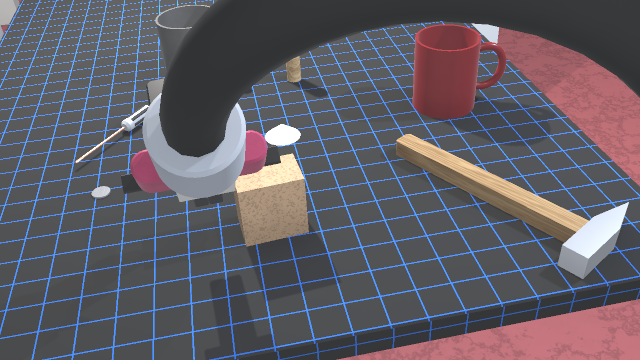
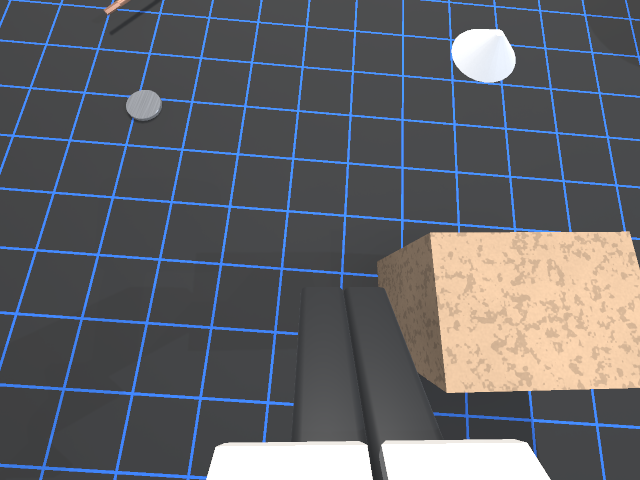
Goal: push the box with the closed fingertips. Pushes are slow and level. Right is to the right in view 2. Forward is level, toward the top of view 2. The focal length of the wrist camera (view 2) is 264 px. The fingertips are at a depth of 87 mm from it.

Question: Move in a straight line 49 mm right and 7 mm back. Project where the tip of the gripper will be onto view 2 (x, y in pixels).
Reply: [492, 329]

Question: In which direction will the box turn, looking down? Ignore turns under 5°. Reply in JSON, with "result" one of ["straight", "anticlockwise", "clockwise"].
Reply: {"result": "anticlockwise"}

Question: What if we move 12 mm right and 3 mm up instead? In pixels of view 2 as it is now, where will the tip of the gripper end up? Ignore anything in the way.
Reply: [379, 306]

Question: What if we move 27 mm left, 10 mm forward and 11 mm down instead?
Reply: [264, 277]

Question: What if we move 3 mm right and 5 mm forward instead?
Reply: [350, 291]

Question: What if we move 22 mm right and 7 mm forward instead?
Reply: [406, 283]

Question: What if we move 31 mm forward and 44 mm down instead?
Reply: [330, 241]

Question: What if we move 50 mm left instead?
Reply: [187, 306]

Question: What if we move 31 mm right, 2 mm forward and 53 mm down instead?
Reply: [389, 299]
